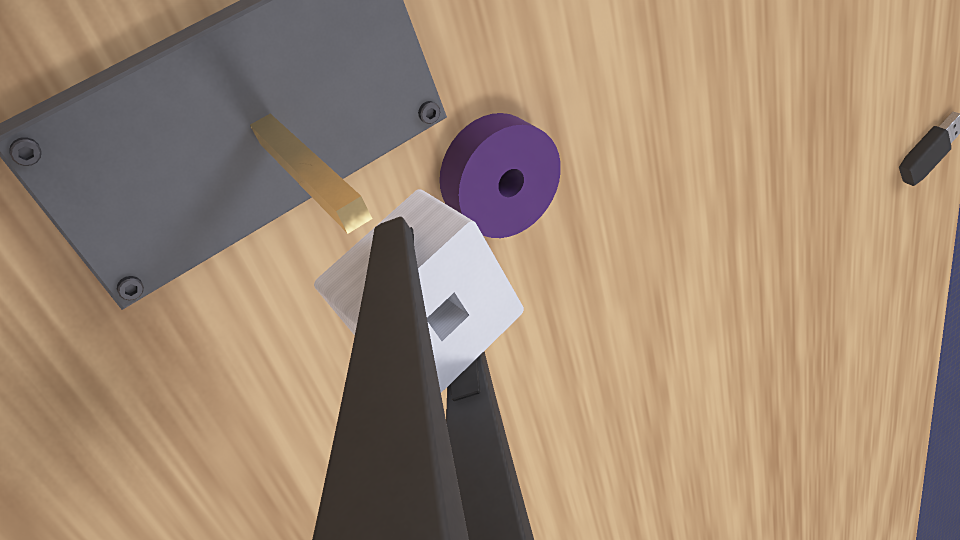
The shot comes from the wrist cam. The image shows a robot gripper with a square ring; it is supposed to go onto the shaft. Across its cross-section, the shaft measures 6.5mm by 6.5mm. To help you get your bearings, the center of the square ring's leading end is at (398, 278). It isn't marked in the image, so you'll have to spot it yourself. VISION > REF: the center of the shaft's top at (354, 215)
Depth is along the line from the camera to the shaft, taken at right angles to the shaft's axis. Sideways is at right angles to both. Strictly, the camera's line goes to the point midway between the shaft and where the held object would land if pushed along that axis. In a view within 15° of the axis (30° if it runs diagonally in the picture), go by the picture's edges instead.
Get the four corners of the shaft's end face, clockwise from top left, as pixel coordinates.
(336, 211), (361, 195), (372, 218), (347, 233)
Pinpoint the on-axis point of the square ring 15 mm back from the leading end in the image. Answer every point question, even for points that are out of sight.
(441, 311)
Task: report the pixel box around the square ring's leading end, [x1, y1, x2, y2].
[310, 185, 474, 365]
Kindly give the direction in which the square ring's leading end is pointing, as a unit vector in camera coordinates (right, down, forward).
[-0.60, -0.40, 0.69]
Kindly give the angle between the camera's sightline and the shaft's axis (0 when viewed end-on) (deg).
33°
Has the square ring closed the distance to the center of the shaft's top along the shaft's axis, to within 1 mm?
No
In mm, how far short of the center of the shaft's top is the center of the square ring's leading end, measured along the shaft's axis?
24.1 mm
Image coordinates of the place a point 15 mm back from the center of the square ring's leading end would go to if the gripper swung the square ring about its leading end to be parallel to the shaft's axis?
(433, 314)
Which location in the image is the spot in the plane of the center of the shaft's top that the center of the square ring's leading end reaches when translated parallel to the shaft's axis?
(351, 231)
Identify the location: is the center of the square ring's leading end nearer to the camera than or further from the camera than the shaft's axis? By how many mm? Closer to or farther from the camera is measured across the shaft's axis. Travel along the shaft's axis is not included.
Further, 2.4 mm
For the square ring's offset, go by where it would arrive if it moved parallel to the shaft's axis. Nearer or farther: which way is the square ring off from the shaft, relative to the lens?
Farther
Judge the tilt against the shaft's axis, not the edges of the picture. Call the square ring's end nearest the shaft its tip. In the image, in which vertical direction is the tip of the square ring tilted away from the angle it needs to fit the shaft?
Down
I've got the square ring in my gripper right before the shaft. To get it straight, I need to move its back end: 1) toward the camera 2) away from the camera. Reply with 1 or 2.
1
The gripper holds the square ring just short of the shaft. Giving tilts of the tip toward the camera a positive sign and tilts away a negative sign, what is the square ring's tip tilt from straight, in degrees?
+4°
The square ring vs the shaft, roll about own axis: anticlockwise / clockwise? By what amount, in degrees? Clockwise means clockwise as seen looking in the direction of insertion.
Anticlockwise, 8°
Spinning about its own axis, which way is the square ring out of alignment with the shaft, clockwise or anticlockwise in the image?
It's out anticlockwise.
